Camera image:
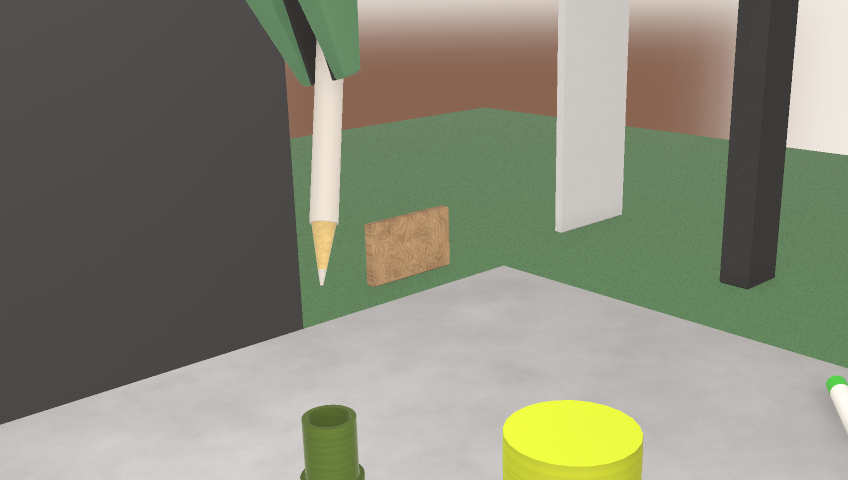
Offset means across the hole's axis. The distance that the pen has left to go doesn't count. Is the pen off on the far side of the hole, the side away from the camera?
No

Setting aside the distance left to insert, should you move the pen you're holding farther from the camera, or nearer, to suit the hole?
Farther

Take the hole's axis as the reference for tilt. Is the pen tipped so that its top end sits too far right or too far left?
right

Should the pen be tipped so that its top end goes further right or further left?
left

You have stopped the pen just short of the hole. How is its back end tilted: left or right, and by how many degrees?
Right, 6°

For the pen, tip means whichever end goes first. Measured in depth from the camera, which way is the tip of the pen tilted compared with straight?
Toward the camera

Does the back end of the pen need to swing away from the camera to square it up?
No

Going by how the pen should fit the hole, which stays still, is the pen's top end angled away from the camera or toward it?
The top end is angled 27 degrees away from the camera.
